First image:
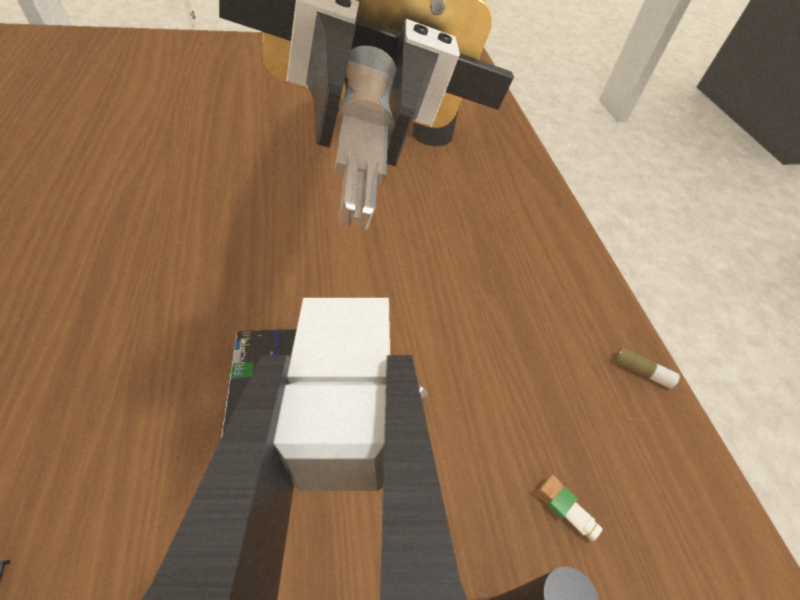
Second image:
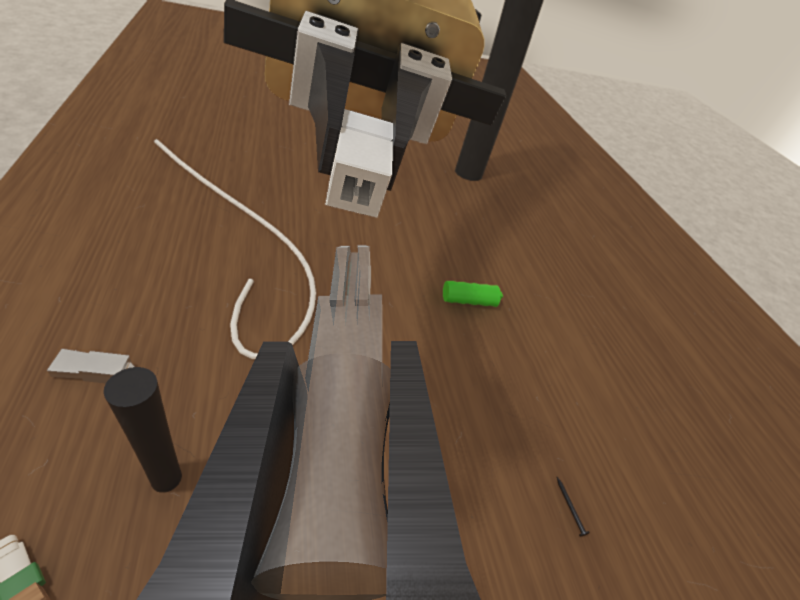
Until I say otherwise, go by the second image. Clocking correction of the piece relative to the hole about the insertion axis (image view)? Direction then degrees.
CW 18 deg

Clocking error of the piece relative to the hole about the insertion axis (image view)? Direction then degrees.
CCW 18 deg

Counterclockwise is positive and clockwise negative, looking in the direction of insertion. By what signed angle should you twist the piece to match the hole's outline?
-18°

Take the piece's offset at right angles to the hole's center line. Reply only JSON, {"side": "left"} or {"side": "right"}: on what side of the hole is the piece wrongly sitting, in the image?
{"side": "right"}

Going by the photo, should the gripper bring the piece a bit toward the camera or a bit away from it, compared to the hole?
A bit away from the camera, 3 mm.

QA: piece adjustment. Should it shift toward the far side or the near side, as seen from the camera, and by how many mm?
Far side, 3 mm

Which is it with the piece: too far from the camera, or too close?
Too close to the camera, 3 mm.

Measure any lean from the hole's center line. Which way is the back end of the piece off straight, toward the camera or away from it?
Toward the camera, by 8°.

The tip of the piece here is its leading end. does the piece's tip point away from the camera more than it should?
yes
